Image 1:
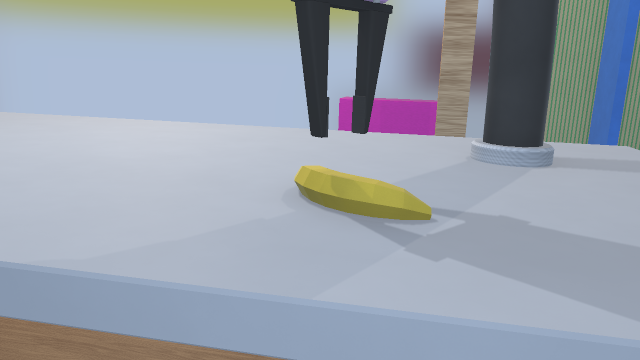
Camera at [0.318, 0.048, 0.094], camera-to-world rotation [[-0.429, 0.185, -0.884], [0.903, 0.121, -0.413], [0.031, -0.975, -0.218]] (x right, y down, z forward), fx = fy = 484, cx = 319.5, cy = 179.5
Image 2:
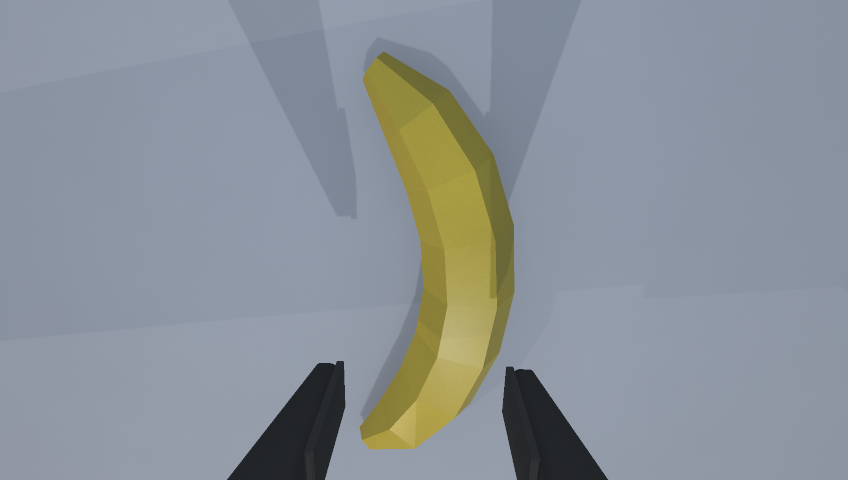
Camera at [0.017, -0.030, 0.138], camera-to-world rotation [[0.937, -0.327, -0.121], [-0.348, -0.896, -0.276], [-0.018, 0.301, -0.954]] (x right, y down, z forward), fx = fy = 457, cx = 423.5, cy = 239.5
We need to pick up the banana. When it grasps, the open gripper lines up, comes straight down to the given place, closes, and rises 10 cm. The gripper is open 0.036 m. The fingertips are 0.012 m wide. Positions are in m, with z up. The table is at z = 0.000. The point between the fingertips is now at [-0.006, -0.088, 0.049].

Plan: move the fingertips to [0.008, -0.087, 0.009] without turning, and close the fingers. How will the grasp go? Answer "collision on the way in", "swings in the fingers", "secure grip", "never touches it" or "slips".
secure grip

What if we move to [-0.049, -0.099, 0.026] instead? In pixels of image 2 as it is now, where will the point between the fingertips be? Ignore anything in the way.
[301, 410]

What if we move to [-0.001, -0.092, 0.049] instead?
[448, 394]

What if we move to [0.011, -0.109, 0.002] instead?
[496, 335]

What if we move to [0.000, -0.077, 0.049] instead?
[430, 339]

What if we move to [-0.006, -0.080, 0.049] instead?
[412, 358]

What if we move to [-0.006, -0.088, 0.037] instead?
[425, 356]

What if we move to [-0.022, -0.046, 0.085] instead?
[193, 325]
